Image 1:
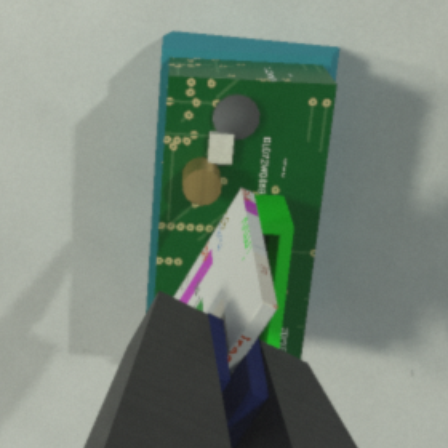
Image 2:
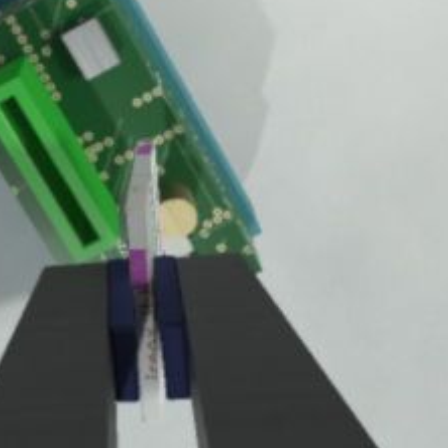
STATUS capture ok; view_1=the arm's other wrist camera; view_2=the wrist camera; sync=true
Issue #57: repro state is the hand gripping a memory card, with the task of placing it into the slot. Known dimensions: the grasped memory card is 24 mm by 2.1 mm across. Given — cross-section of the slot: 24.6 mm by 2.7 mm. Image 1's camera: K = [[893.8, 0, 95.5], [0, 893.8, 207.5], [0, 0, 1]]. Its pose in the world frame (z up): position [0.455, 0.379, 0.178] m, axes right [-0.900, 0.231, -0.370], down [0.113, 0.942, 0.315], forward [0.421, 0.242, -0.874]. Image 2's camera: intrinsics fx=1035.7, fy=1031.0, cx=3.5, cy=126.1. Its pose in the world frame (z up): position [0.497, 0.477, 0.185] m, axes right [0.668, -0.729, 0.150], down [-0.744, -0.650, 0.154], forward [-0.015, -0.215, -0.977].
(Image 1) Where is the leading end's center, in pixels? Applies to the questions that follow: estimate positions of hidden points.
(208,252)
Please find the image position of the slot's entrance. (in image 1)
(263,303)
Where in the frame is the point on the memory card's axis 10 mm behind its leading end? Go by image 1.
(211,285)
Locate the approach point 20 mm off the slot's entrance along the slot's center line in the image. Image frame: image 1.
(276,365)
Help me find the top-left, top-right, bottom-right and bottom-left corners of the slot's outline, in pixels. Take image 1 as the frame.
(262,234), (280,235), (264,369), (248,368)
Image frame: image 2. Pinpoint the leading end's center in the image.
(153,224)
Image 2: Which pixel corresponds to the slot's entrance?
(49,172)
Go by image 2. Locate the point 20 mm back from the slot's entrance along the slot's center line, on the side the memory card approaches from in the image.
(39,228)
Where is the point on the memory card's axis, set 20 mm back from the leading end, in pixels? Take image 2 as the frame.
(147,278)
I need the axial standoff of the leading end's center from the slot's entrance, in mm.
6.6
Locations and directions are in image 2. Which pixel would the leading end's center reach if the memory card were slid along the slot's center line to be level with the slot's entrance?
(151,206)
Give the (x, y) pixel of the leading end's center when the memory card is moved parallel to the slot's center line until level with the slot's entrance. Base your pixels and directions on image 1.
(207,236)
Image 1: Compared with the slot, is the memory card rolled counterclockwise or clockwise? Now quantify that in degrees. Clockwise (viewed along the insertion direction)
24° clockwise
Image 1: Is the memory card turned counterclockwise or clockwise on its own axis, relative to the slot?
Clockwise
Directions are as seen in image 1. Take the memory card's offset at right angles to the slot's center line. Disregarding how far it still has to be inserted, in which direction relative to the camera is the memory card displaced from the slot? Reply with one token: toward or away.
toward
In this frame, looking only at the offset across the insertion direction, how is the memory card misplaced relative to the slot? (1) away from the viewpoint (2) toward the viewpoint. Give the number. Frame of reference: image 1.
2
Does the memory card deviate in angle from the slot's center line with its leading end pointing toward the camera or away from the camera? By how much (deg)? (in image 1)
6° toward
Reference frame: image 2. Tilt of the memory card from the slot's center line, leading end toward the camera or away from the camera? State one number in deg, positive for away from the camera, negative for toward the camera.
4
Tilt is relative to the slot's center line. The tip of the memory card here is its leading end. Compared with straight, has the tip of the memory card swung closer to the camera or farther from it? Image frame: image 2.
farther
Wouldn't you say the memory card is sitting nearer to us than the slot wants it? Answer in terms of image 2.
No
